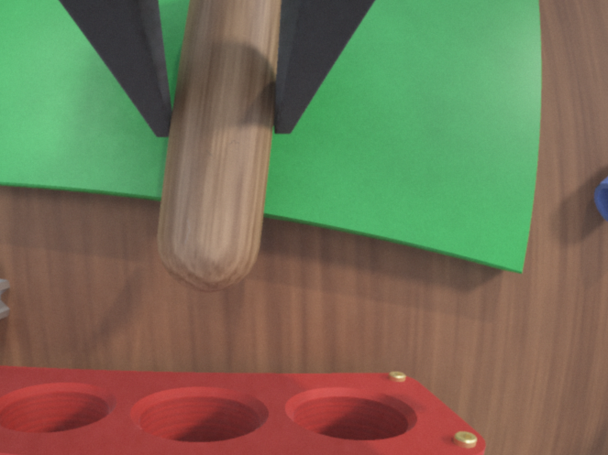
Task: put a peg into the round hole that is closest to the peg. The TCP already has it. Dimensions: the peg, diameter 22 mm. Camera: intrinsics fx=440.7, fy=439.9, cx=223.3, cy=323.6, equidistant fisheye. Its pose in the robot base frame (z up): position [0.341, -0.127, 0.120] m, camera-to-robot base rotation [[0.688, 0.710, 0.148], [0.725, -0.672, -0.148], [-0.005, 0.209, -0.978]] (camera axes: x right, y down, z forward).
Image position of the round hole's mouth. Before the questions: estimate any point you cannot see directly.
(199, 410)
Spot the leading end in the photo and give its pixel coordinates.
(203, 291)
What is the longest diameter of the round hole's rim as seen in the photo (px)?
122
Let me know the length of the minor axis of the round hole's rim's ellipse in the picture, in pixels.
48
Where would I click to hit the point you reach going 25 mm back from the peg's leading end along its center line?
(215, 176)
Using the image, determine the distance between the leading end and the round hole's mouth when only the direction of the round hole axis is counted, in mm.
24.9
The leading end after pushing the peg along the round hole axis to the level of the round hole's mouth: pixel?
(202, 398)
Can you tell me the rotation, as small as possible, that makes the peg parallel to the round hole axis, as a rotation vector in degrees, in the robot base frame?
[1, 1, 6]
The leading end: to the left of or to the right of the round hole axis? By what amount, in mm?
0.8 mm right
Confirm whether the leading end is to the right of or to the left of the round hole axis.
Right
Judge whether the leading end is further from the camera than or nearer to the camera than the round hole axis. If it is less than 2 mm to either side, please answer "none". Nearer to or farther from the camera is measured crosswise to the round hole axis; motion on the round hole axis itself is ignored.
Further
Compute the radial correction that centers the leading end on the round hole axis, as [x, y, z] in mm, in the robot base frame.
[-0.3, -0.3, 7.0]
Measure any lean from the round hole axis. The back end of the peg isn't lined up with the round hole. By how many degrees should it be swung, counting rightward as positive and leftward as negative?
-6°
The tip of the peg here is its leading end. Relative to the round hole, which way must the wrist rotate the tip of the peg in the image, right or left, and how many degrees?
Right, 6 degrees
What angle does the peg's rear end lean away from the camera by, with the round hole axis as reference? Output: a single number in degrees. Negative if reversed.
1
